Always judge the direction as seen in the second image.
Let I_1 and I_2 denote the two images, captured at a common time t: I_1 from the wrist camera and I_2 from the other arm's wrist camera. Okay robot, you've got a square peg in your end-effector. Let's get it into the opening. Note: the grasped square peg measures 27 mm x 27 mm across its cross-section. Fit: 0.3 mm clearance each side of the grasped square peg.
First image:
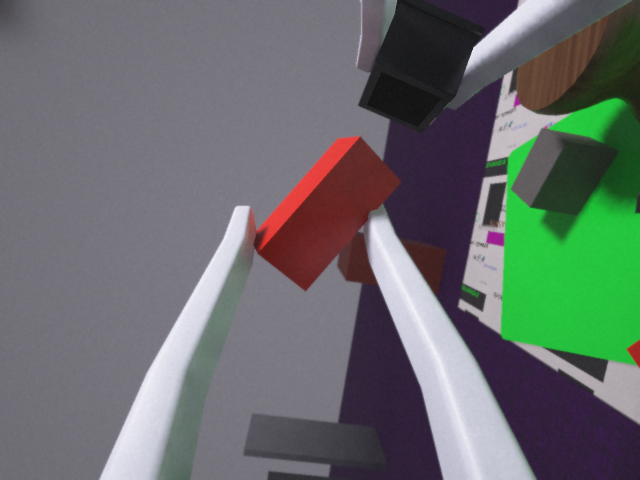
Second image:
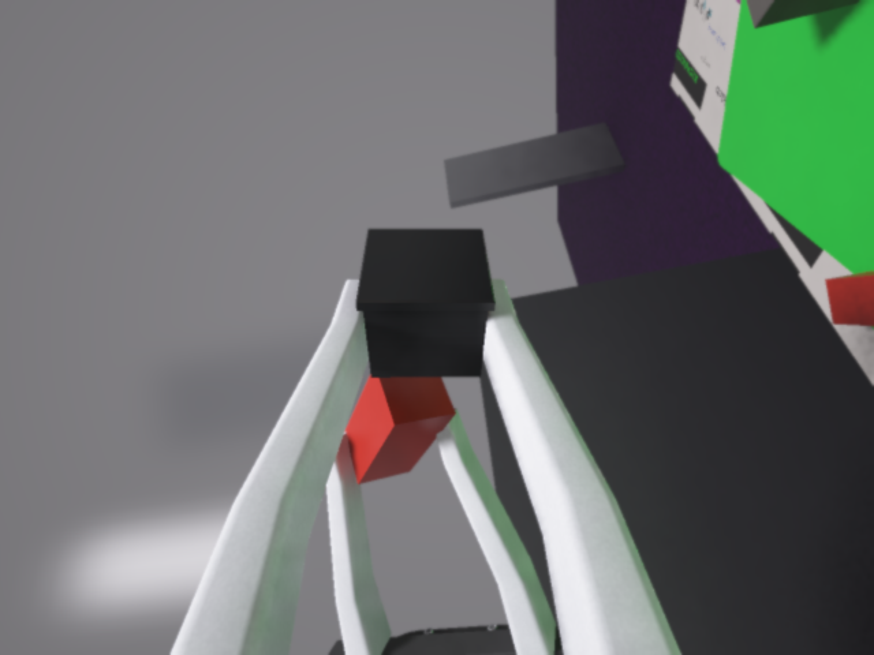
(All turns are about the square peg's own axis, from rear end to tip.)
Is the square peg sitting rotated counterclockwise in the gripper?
yes
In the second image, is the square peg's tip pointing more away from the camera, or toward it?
toward
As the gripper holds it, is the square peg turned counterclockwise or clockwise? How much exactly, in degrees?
counterclockwise, 21 deg
